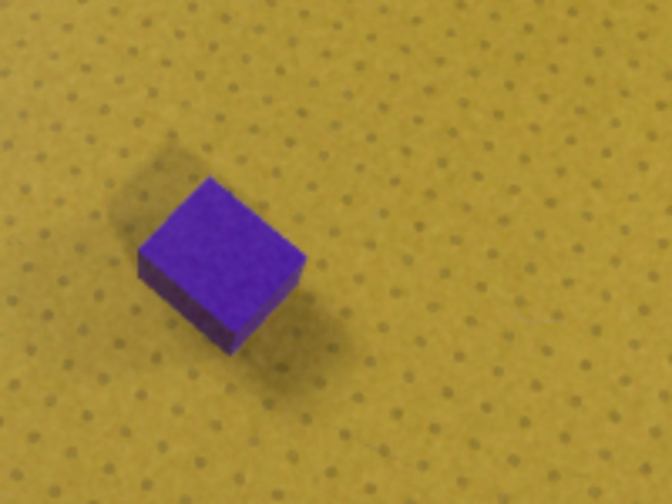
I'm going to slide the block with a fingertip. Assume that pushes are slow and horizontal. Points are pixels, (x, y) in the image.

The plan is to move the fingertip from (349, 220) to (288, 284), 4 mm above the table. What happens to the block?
It slides, and turns clockwise by about 15° (seen from above).
